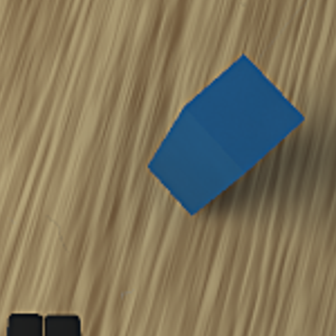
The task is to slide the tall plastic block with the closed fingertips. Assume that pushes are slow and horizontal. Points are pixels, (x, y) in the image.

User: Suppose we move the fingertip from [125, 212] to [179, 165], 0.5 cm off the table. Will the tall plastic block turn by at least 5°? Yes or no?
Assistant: Yes
